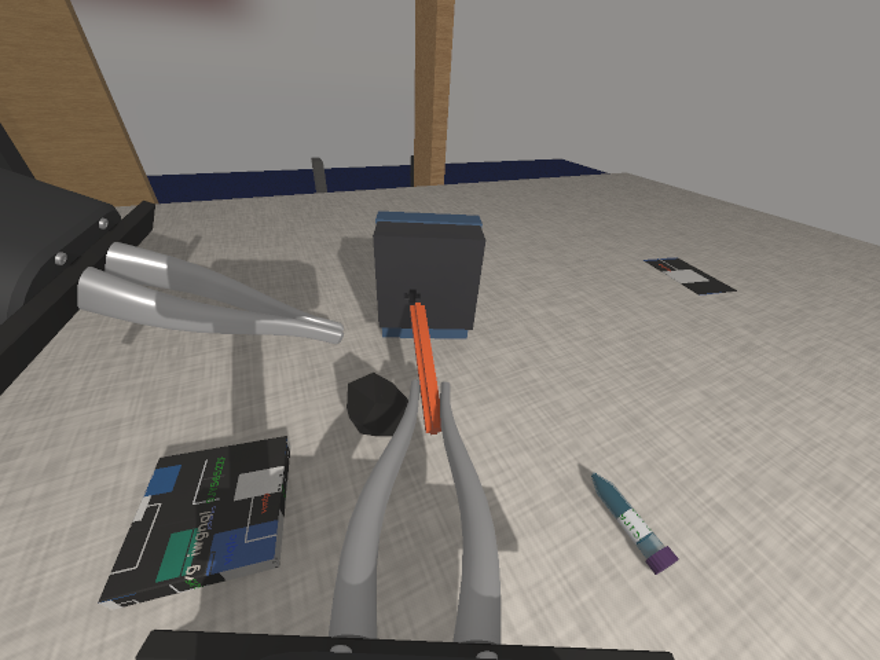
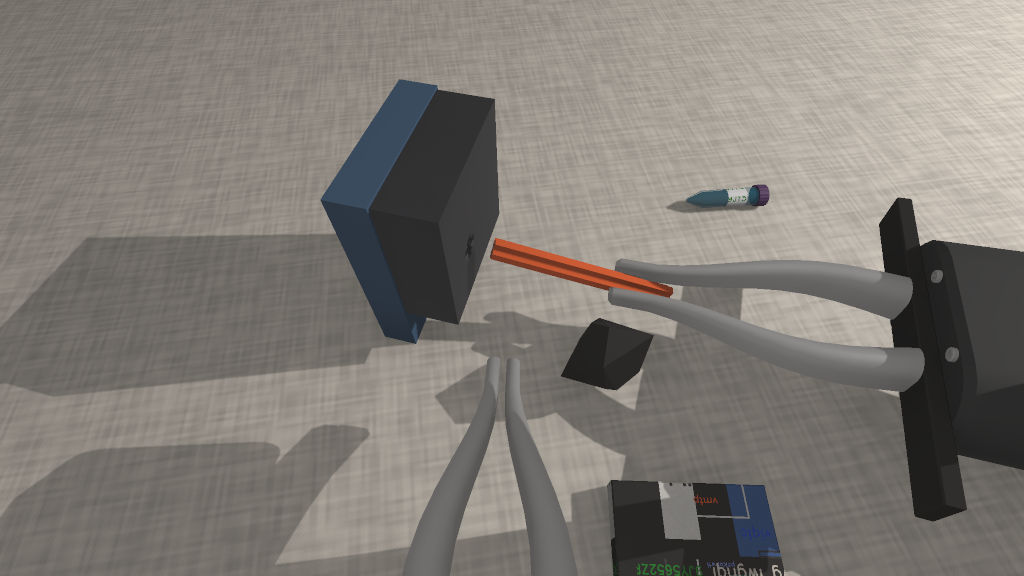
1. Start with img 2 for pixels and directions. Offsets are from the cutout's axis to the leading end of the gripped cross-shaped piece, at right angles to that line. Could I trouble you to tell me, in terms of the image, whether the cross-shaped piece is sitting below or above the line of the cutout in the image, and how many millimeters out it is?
Above, 1.2 mm
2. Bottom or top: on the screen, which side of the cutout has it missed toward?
top
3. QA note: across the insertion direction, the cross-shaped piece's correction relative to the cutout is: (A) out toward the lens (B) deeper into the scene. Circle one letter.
A
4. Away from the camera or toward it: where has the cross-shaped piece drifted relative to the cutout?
Away from it
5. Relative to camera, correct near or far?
Near
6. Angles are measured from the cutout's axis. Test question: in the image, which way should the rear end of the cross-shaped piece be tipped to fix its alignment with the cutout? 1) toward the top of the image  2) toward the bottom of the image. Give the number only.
1
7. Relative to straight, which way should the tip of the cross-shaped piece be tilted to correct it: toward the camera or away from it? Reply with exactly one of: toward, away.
away
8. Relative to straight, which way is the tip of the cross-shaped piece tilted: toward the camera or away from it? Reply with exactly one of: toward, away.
toward
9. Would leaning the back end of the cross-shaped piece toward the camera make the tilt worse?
No
